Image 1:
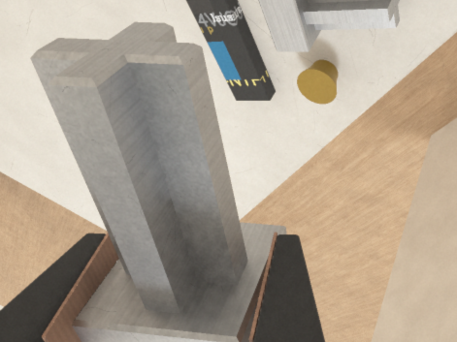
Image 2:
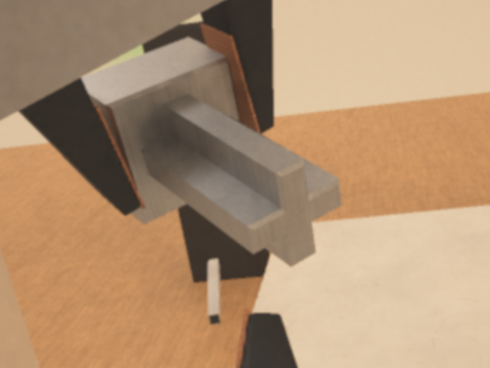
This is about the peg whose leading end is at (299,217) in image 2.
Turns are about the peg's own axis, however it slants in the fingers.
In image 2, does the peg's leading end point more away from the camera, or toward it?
toward
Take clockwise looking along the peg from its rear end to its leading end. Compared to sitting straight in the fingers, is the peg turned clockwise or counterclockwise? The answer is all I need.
counterclockwise
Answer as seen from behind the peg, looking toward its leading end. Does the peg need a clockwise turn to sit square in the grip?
yes
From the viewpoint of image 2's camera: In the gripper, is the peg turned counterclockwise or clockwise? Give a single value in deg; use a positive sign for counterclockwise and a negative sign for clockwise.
-7
